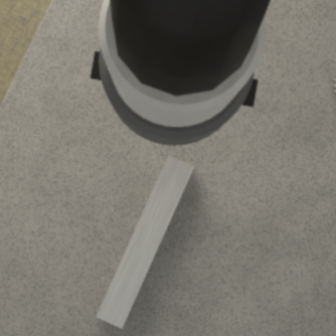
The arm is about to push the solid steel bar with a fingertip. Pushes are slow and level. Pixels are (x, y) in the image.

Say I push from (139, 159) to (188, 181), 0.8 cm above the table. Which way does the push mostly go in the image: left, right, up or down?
right

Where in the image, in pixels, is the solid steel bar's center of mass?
(145, 240)

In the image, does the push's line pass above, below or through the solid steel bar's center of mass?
Above it

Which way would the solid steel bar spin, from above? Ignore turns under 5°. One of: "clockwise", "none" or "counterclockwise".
clockwise
